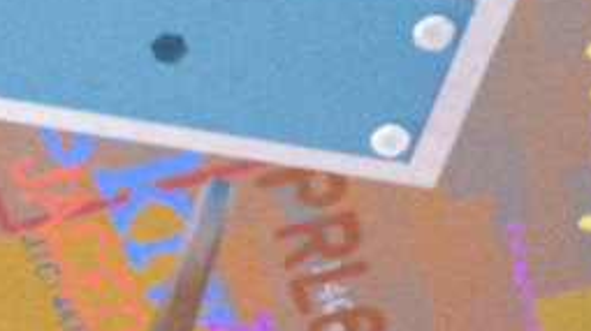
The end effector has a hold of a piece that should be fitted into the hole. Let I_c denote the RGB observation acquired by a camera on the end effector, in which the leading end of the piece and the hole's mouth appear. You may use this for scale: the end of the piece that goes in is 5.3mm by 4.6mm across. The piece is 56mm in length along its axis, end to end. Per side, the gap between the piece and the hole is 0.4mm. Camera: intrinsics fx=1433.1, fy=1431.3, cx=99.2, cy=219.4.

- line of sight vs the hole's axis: 32°
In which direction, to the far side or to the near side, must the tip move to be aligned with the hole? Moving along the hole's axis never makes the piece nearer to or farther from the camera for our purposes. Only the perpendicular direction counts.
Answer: near side
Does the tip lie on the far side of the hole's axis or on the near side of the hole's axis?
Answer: far side
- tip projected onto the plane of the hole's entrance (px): (207, 102)
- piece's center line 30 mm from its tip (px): (177, 311)
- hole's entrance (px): (168, 48)
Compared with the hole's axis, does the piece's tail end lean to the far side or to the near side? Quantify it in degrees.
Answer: near side, 7°
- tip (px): (219, 190)
